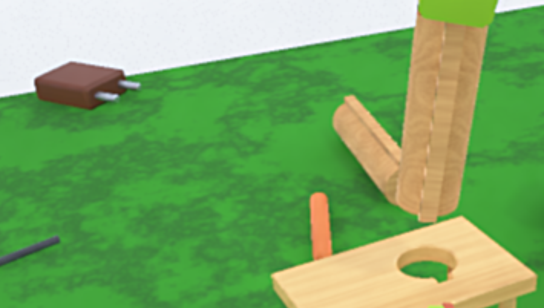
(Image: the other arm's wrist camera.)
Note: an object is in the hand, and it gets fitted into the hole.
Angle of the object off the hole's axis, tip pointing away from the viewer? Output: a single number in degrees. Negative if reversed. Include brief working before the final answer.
Tip at [426, 199]
30 mm back along its center line: [440, 101]
If it were straight, that would be at [427, 98]
The difference has a component of 2.1 px toward the viewer
At about 1.45 px/mm, that's 2.1 / 1.45 = 1.4 mm
Its rear end leans asin(1.4 / 30) = 3° that way, so its tip points away from the viewer
So: +3
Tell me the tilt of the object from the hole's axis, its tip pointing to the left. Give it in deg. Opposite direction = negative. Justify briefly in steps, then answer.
Tip at [426, 199]
30 mm back along its center line: [440, 101]
If it were straight, that would be at [427, 98]
The difference has a component of 13.4 px to the right
At about 3.81 px/mm, that's 13.4 / 3.81 = 3.5 mm
Its rear end leans asin(3.5 / 30) = 7° that way, so its tip points to the left
So: +7
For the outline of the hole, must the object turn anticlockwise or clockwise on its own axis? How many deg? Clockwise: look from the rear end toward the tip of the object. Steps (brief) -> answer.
Across its tip, its midline runs from [396, 197] to [457, 201]
Matched to the hole, that would run from [399, 205] to [453, 194]
So it's rolled about 28° clockwise
So: 28° anticlockwise
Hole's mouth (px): [426, 261]
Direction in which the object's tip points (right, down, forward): [-0.02, 0.73, 0.68]
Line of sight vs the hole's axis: 58°
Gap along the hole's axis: 20.7 mm
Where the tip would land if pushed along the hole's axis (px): [426, 260]
